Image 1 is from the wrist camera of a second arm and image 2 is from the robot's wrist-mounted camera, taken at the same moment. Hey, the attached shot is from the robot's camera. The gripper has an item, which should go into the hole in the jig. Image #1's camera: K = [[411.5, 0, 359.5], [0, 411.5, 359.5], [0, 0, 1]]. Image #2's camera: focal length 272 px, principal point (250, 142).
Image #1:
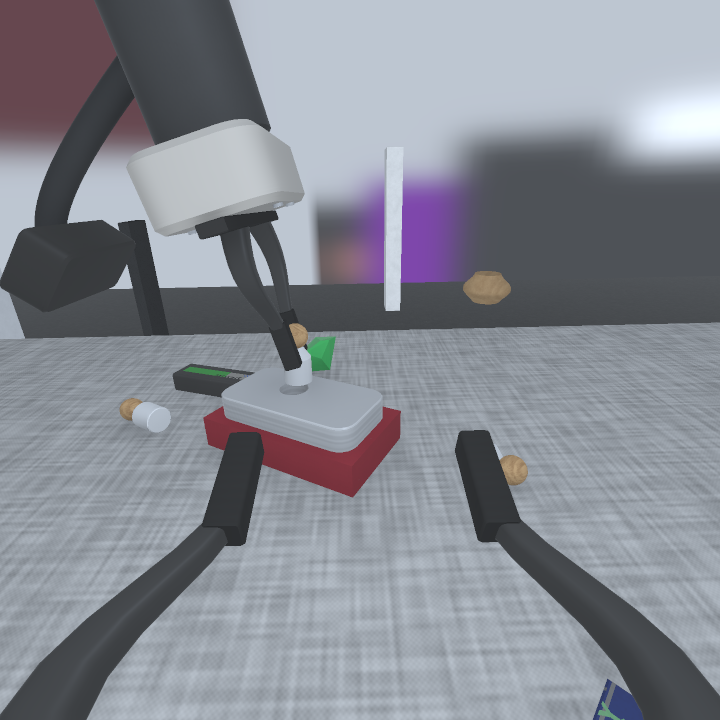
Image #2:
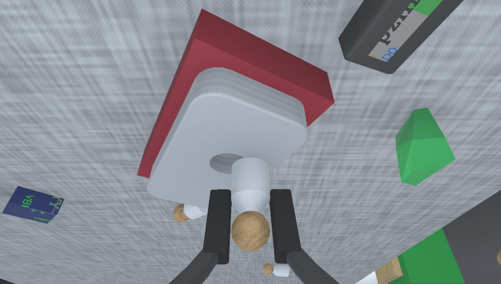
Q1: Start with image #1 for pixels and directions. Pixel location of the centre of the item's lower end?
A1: (298, 380)
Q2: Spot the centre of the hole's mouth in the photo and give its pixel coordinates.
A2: (294, 388)
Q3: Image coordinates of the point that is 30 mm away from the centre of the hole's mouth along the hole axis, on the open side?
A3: (289, 340)
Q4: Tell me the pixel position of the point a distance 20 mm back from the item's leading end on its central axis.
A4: (296, 350)
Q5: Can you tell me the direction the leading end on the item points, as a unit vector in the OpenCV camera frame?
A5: [0.02, 0.93, 0.38]
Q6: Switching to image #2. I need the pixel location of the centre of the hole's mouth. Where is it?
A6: (228, 164)
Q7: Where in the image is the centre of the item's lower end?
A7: (250, 166)
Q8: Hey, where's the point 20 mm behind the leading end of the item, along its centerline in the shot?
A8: (250, 209)
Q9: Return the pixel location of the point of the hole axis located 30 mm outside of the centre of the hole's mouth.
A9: (224, 231)
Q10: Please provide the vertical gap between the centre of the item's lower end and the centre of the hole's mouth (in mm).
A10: 0.2
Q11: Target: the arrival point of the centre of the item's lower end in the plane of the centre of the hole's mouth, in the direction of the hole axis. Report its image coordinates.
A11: (250, 166)
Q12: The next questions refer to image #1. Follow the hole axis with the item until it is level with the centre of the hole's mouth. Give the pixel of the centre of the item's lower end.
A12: (298, 381)
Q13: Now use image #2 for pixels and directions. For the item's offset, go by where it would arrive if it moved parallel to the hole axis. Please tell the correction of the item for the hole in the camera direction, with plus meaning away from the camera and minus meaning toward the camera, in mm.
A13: -1.1 mm
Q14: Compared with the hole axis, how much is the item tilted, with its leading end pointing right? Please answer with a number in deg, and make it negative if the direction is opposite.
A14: -1
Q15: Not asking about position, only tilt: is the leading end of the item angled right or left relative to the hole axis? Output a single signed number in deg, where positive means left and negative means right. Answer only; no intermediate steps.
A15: 1
